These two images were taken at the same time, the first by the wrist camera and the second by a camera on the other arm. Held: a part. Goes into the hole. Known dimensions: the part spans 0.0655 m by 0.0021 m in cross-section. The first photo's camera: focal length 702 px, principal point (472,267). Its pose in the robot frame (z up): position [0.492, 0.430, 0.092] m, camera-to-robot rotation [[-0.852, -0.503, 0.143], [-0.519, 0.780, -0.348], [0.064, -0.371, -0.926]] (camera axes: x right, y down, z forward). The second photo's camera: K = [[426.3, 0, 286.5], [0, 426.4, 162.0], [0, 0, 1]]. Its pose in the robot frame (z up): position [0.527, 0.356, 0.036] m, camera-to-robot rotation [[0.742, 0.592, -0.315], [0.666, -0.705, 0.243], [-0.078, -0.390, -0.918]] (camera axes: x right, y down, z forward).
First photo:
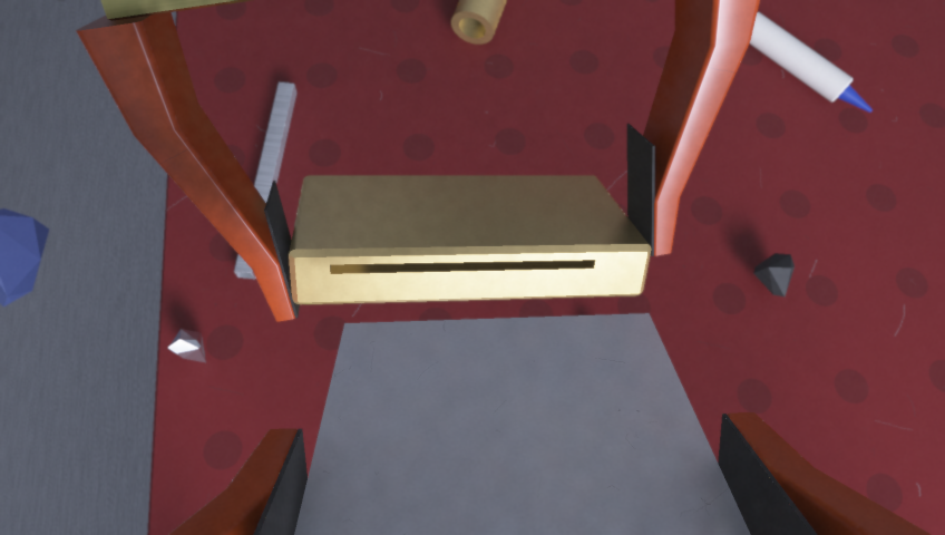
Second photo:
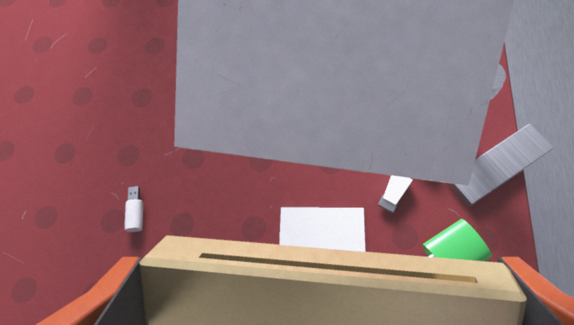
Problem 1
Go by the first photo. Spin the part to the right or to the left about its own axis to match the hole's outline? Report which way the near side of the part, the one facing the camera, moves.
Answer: right

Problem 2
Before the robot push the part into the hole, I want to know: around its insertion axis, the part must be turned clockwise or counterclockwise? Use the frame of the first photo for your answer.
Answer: Clockwise

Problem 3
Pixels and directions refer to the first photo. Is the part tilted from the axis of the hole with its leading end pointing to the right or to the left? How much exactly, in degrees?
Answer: right, 6 degrees

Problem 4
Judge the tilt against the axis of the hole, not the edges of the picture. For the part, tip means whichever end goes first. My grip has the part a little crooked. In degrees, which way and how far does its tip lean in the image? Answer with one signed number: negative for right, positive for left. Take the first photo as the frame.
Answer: -6°

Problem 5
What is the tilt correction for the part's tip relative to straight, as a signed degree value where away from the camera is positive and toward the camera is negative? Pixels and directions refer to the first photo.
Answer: -2°

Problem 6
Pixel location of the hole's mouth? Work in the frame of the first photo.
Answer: (466,266)

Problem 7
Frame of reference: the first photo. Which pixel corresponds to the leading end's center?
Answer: (497,321)

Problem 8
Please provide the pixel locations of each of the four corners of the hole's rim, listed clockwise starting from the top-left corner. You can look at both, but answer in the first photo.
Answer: (330,264), (594,259), (593,268), (331,274)

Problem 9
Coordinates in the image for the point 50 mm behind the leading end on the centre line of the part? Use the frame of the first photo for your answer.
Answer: (516,501)

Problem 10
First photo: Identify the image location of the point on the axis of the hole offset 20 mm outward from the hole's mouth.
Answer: (477,310)

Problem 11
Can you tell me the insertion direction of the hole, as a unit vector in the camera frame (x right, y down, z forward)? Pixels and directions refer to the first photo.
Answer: [-0.14, -0.48, 0.86]

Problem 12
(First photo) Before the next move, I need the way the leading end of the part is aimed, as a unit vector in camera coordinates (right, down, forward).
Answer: [-0.03, -0.48, 0.88]

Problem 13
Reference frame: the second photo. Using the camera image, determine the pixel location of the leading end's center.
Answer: (318,164)

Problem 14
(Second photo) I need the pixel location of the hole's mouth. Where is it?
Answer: (330,266)

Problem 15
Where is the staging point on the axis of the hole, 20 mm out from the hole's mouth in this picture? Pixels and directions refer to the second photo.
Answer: (332,188)

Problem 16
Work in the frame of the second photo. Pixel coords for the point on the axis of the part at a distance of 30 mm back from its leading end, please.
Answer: (336,24)

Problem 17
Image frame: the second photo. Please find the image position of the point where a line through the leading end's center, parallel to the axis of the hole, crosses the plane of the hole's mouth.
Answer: (316,266)

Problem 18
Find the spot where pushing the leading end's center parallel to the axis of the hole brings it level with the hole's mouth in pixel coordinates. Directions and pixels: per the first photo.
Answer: (480,265)

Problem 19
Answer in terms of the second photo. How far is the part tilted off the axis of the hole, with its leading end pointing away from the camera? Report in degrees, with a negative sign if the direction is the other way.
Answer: 1
